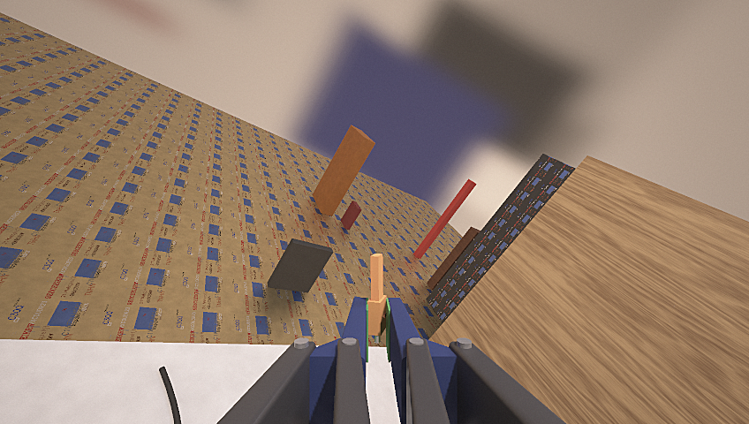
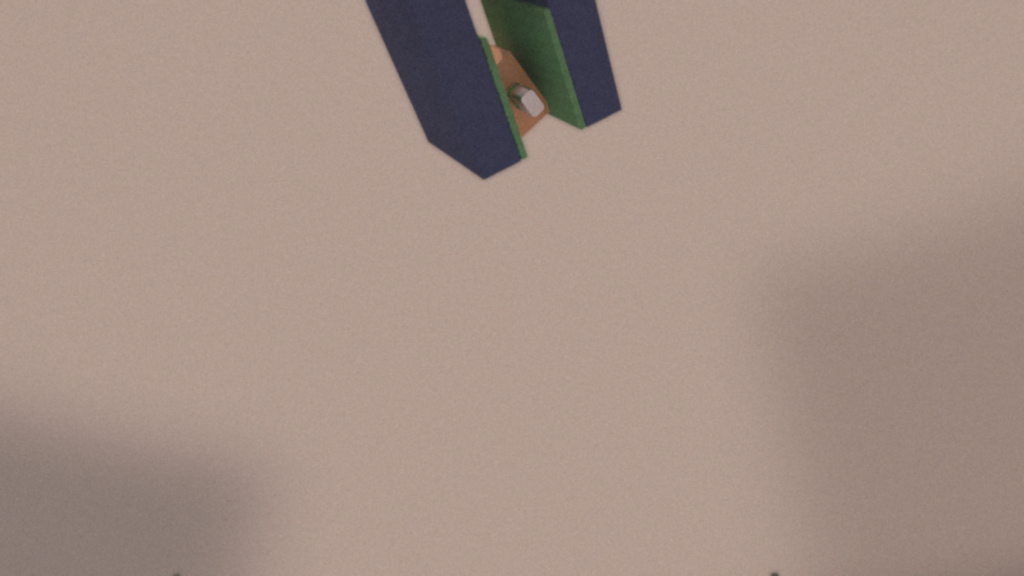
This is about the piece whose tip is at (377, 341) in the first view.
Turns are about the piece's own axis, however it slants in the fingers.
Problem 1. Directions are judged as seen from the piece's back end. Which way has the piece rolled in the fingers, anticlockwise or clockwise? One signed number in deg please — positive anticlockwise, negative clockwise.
-17.9
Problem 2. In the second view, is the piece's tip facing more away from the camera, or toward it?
toward
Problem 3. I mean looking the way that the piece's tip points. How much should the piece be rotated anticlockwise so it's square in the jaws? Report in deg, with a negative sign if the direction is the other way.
17.9
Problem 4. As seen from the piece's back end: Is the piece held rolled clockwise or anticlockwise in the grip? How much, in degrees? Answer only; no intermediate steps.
clockwise, 17.9°
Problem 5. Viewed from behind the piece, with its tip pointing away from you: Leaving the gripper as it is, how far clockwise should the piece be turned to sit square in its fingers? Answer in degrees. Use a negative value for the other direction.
-17.9
